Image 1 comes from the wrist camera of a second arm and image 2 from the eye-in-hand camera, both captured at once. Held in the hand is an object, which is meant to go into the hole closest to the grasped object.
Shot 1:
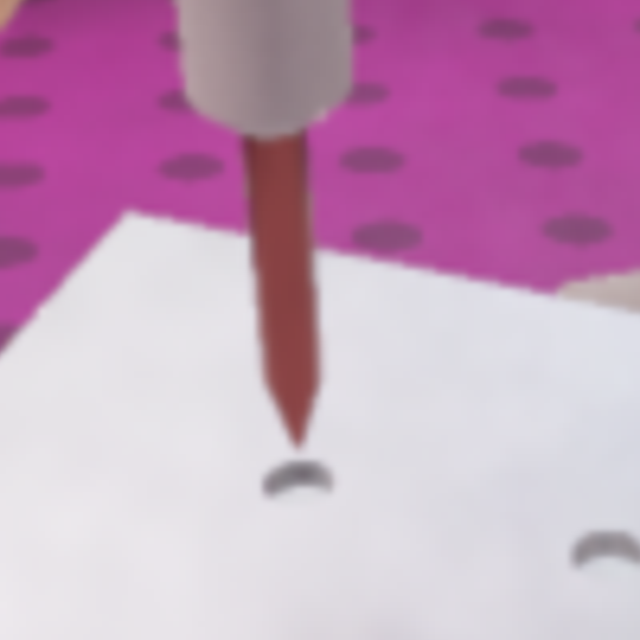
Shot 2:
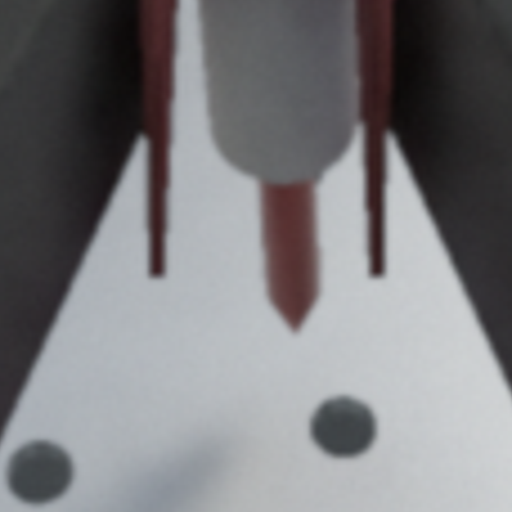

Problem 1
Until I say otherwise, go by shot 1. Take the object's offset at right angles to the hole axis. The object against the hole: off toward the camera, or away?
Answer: toward the camera
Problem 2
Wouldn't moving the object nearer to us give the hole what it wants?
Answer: No
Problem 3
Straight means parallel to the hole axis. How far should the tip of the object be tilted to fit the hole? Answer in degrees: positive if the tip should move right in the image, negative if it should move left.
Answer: +2°
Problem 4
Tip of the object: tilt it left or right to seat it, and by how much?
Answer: Right by 2°
